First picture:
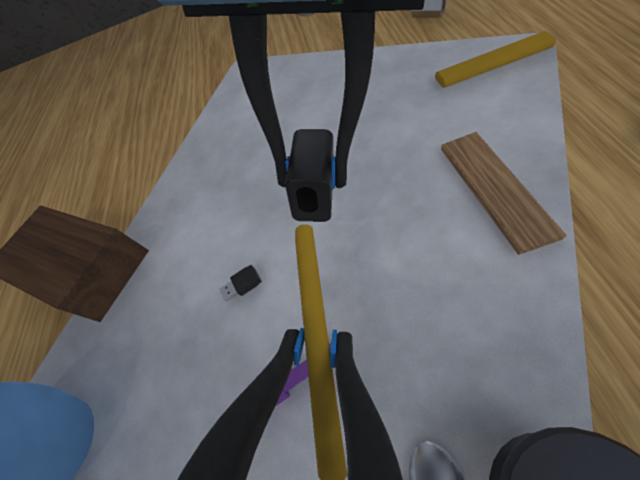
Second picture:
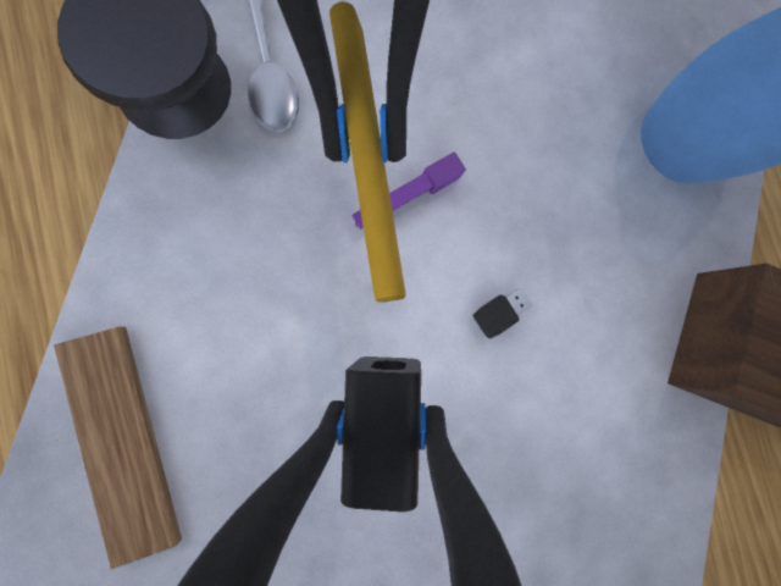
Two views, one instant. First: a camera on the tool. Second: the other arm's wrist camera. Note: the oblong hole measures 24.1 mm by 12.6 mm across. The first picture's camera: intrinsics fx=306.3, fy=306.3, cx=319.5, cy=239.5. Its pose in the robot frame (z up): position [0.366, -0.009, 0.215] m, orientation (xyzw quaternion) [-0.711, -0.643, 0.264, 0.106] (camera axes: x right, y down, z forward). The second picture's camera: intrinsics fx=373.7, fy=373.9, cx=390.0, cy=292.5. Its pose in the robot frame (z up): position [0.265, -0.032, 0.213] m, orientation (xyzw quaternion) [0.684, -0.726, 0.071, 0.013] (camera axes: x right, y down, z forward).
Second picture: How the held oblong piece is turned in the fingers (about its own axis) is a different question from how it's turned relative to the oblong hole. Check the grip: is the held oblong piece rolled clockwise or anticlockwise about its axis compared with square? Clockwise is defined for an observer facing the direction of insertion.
Clockwise
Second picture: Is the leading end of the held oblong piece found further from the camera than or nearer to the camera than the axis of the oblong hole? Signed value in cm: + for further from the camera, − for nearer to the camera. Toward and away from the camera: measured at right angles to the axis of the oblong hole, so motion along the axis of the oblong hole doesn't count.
0.08
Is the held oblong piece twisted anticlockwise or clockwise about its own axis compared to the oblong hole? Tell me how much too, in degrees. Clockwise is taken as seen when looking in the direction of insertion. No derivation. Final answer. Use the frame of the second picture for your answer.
7° clockwise
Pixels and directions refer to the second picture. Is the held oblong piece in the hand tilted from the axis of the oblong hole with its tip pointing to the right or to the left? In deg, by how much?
11° right
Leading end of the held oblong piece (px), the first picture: (303, 234)
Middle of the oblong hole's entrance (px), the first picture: (307, 200)
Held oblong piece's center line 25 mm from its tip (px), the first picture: (308, 273)
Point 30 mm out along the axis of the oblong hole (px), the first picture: (302, 242)
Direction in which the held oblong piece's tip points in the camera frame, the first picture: [-0.13, -0.83, 0.55]
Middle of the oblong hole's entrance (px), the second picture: (389, 364)
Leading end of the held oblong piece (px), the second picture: (391, 300)
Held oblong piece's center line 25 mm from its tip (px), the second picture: (381, 236)
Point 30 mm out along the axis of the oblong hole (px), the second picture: (391, 285)
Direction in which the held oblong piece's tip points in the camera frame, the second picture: [0.16, 0.99, -0.04]
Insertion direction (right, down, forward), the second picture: [-0.03, 1.00, -0.04]
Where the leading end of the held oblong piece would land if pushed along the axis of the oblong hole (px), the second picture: (389, 364)
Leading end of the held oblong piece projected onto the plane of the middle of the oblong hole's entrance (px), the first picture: (307, 201)
